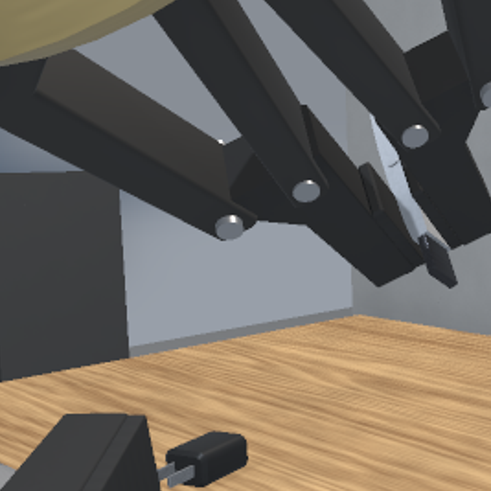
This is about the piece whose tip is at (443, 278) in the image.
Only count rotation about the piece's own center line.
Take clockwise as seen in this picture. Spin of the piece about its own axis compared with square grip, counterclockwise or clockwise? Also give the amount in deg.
Counterclockwise, 11°
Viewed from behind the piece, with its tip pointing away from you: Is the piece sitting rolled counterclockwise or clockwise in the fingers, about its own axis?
Clockwise
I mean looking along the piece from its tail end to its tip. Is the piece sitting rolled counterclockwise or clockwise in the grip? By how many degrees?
Clockwise, 11°
